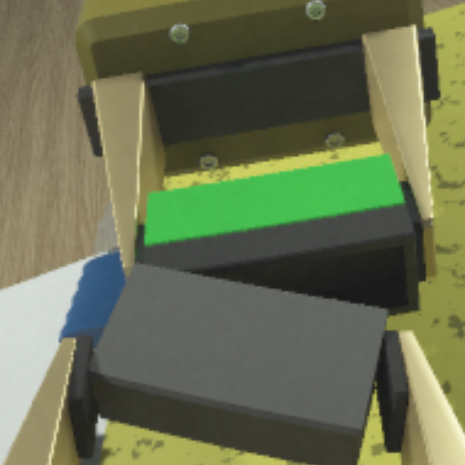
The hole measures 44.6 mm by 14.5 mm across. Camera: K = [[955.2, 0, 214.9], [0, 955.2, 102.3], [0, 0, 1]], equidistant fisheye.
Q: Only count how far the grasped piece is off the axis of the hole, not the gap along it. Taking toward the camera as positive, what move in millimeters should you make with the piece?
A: -4 mm

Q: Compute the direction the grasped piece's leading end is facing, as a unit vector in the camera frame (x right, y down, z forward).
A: [0.28, -0.63, 0.73]

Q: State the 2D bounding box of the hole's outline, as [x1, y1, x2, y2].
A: [156, 245, 408, 342]

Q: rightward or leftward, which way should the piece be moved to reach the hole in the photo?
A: rightward

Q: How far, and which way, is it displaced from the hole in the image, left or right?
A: 5 mm left

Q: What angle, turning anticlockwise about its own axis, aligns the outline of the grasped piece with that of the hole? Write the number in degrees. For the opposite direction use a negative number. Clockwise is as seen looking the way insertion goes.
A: 9

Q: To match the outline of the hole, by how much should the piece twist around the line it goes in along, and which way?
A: Anticlockwise, 9°.

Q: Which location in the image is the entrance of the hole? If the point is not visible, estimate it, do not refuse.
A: [285, 296]

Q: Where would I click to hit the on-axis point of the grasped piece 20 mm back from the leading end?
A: [228, 403]

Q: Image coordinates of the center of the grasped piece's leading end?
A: [260, 308]

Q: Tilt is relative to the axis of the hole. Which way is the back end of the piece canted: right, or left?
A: It's canted left.

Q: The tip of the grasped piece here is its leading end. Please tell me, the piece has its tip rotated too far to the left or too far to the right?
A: Too far to the right.

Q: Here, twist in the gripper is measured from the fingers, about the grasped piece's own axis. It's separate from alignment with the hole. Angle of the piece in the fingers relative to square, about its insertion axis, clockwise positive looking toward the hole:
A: -2°

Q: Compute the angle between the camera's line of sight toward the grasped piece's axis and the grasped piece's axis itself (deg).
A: 54°

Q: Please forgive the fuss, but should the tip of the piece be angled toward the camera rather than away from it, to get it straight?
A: No

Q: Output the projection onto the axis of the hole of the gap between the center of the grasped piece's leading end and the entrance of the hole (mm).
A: 8 mm

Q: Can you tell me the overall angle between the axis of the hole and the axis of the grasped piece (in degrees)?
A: 21°
